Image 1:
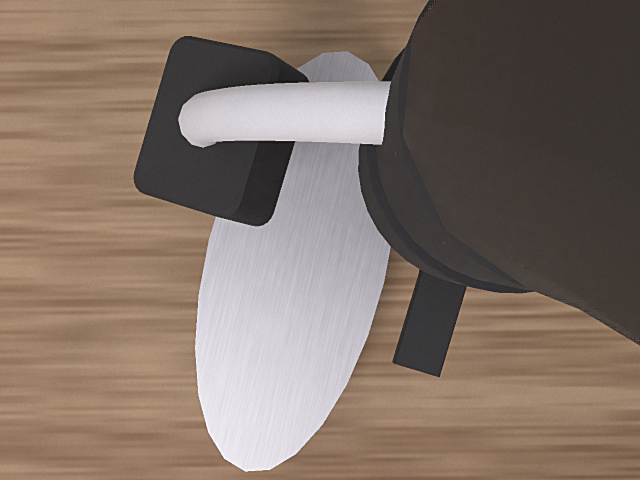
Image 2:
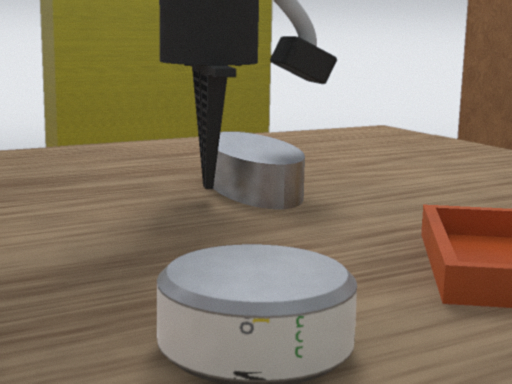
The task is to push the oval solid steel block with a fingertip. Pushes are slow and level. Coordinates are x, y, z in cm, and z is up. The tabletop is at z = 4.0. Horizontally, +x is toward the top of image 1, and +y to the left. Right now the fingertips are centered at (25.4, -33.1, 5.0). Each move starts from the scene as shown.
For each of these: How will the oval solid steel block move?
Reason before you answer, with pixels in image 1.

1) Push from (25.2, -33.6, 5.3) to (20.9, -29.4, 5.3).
Center of mass: (297, 260)
Path: (449, 191) to (348, 294)
Looking along the push, its line passes 2.5 cm left of the center of mass.
Pushing on the left turns it clockwise.
Answer: It slides, and turns clockwise by about 10° (seen from above).

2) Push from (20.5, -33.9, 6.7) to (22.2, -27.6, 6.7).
Center of mass: (297, 260)
Path: (463, 308) to (302, 264)
Looking along the push, its line passes 0.1 cm left of the center of mass.
That leaves almost no lever to turn it.
Answer: It slides along with almost no turn.

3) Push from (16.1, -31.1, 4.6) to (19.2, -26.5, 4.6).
Center of mass: (297, 260)
Path: (388, 409) to (278, 334)
Looking along the push, its line passes 3.1 cm left of the center of mass.
Pushing on the left turns it clockwise.
Answer: It slides, and turns clockwise by about 15° (seen from above).

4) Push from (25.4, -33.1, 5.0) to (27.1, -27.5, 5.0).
Center of mass: (297, 260)
Path: (435, 186) to (302, 146)
Looking along the push, its line passes 4.6 cm right of the center of mass.
Pushing on the right turns it counterclockwise.
Answer: It slides, and turns counterclockwise by about 30° (seen from above).

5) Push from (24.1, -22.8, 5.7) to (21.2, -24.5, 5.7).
Center of mass: (297, 260)
Path: (186, 218) to (228, 288)
Looking along the push, its line passes 3.0 cm right of the center of mass.
Pushing on the right turns it counterclockwise.
Answer: It slides, and turns counterclockwise by about 10° (seen from above).

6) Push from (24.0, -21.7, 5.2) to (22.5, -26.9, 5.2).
Center of mass: (297, 260)
Path: (161, 219) to (286, 257)
The line of the push goes through the center of mass.
That leaves almost no lever to turn it.
Answer: It slides along with almost no turn.

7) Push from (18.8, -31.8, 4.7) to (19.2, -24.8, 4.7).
Center of mass: (297, 260)
Path: (405, 345) to (237, 334)
Looking along the push, its line passes 3.3 cm left of the center of mass.
Pushing on the left turns it clockwise.
Answer: It slides, and turns clockwise by about 35° (seen from above).

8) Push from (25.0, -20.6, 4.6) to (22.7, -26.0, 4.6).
Center of mass: (297, 260)
Path: (138, 196) to (267, 252)
Looking along the push, its line passes 0.2 cm right of the center of mass.
That leaves almost no lever to turn it.
Answer: It slides along with almost no turn.
